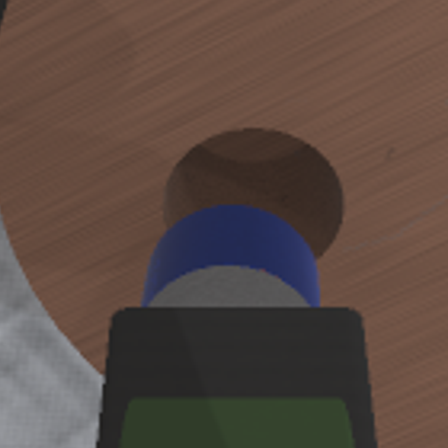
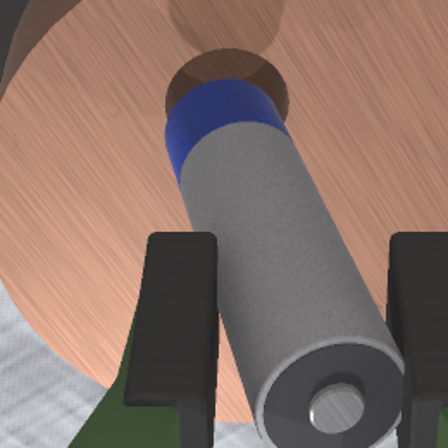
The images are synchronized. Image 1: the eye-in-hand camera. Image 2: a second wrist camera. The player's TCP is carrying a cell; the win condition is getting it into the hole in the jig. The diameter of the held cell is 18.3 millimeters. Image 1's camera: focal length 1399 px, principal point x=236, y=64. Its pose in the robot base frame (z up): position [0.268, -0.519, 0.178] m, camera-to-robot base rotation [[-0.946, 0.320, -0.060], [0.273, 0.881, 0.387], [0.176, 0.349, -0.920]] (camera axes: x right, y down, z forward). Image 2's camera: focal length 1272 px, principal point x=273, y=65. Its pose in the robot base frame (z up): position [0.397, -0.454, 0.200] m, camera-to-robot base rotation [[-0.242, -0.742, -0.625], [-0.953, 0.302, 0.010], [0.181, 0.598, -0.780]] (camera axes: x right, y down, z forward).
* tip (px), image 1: x=232, y=282
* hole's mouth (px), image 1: x=253, y=207
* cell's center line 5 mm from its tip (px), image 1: x=231, y=304
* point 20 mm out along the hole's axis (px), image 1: x=254, y=315
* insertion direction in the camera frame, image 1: [0.01, -0.45, 0.89]
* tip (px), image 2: x=222, y=130
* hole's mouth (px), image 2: x=227, y=104
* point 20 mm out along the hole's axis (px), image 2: x=233, y=167
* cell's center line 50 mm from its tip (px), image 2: x=301, y=323
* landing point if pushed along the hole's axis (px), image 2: x=218, y=92
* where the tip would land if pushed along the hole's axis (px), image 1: x=233, y=217

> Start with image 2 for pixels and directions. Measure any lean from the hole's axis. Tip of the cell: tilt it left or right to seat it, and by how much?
Right by 9°

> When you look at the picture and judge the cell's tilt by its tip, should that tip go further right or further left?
The tip should go further right.

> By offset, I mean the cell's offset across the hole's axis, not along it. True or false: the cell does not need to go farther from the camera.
False

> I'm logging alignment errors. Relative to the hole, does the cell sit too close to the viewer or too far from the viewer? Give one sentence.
It sits too close to the viewer.
